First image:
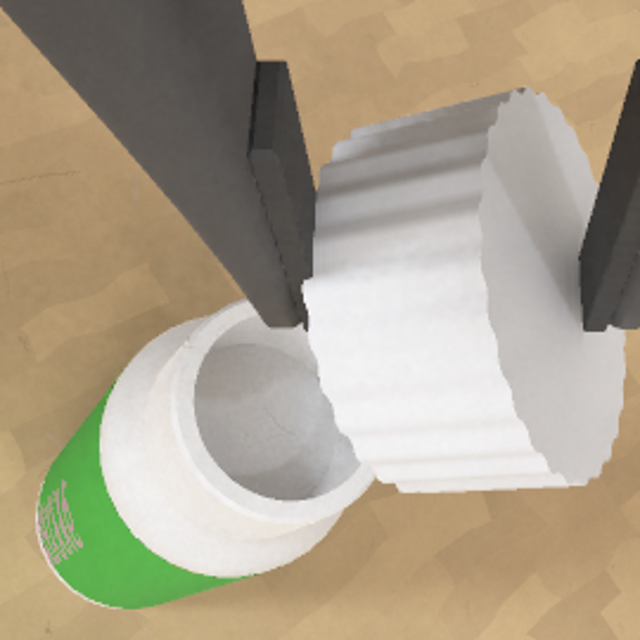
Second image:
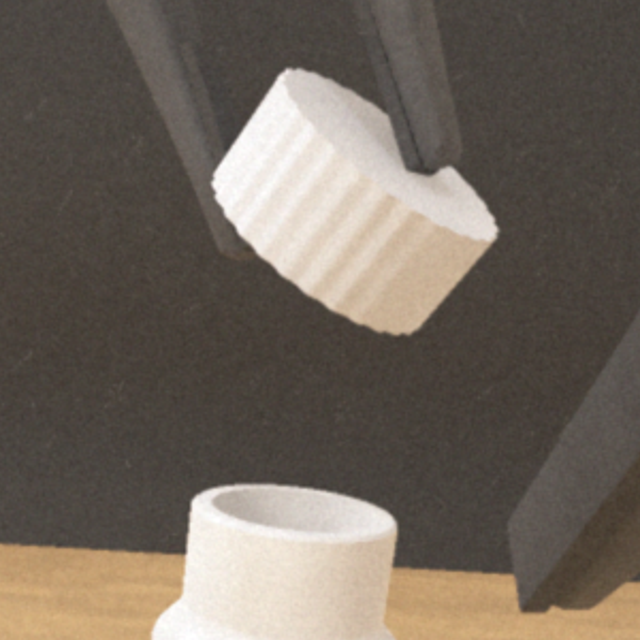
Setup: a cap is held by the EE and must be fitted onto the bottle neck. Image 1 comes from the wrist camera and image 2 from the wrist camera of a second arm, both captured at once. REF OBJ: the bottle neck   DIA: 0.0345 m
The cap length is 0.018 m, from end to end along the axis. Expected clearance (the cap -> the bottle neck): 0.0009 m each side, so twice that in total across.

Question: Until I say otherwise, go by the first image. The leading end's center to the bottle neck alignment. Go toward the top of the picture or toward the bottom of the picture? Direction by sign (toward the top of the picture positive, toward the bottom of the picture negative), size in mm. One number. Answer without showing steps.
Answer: -0.4

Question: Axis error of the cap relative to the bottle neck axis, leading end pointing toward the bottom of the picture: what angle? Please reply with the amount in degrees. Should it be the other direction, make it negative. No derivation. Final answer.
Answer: -3

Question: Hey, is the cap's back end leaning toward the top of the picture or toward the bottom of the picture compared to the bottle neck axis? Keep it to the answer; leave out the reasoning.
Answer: Down

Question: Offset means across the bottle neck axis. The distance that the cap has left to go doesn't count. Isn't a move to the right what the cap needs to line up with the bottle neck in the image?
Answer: Yes

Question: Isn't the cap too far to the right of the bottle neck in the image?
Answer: No

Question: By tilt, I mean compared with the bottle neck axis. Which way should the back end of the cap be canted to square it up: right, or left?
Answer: It should be canted left.

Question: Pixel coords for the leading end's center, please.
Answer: (408, 306)

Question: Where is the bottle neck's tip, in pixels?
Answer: (289, 403)

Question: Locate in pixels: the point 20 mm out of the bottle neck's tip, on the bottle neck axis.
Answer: (341, 366)

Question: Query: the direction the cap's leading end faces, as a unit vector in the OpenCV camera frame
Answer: [-0.88, 0.14, 0.46]

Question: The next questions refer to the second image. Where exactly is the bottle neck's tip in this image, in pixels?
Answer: (294, 509)

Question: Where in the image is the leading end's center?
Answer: (318, 248)

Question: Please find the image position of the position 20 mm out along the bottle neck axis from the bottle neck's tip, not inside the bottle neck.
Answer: (309, 391)

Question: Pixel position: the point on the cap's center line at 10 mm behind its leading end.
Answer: (357, 197)

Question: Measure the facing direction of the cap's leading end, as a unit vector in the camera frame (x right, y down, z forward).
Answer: [-0.51, 0.65, 0.56]

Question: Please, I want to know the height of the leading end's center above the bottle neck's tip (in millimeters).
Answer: 42.9

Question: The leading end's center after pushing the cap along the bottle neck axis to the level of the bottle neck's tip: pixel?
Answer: (287, 507)

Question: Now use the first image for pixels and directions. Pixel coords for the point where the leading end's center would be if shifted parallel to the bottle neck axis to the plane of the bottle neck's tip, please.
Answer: (279, 400)

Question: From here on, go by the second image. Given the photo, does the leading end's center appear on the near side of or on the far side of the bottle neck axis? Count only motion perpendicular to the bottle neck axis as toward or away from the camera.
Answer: Far side
